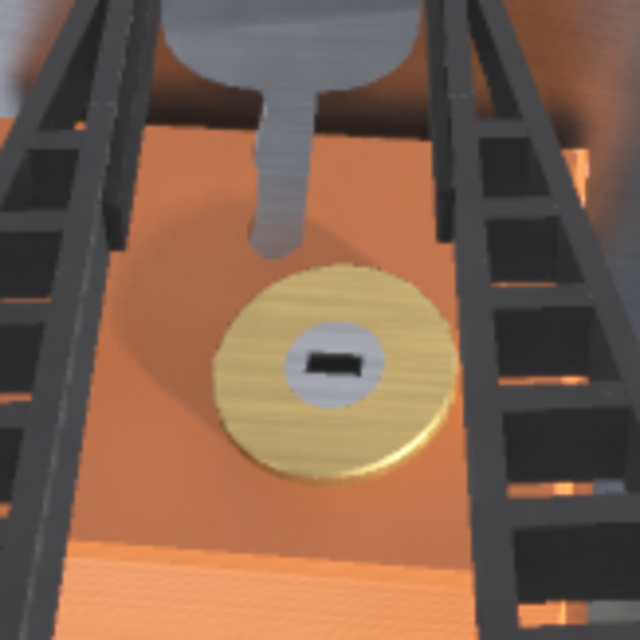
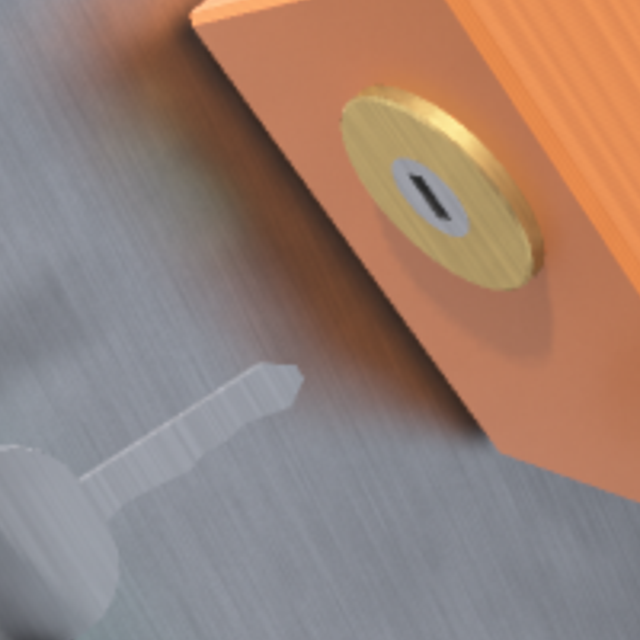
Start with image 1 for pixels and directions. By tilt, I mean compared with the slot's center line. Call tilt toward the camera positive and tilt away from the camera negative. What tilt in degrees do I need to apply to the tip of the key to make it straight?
+2°
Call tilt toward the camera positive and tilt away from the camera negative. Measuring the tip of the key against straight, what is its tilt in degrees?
-2°
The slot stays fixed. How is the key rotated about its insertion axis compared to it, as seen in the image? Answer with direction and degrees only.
counterclockwise 9 degrees
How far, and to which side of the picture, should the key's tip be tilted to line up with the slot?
8° to the right
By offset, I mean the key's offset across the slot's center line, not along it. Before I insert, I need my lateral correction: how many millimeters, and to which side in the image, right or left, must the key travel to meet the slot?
5.0 mm, right
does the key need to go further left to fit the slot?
no
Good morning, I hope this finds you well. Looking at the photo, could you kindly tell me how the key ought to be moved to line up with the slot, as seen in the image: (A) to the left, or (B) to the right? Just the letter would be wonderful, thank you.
B
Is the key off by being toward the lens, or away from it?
Toward the lens, 1.6 mm.
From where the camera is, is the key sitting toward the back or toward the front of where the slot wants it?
front
